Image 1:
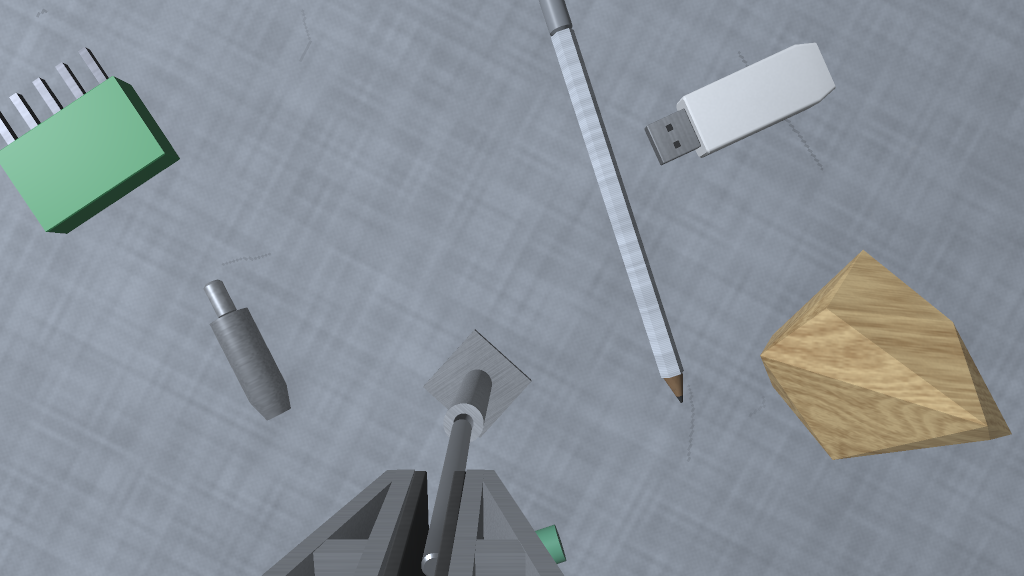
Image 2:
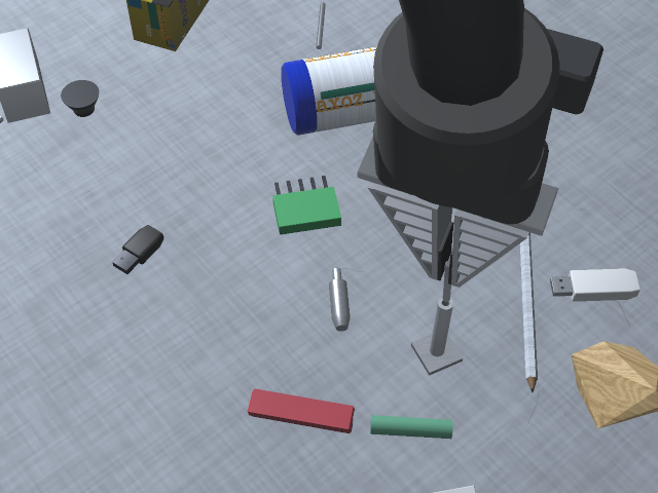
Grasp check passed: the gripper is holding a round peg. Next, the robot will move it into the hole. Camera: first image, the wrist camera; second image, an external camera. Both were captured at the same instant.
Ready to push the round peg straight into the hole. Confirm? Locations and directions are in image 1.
No. Tilt the round peg's tail end 11.5 degrees up in the image, pivoting on its tip. Then push it straight in.
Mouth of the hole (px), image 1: (463, 423)
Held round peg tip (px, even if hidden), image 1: (462, 427)
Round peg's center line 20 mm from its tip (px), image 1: (453, 473)
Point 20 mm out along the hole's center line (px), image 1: (455, 446)
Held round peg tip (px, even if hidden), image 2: (446, 298)
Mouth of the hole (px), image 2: (445, 302)
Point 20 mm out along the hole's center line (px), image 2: (449, 283)
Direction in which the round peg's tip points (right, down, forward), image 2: [0.07, 0.42, 0.90]
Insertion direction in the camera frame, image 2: [-0.01, 0.58, 0.81]
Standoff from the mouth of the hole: 4 mm
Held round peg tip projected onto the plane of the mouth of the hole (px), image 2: (445, 302)
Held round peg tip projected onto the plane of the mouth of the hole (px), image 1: (463, 423)
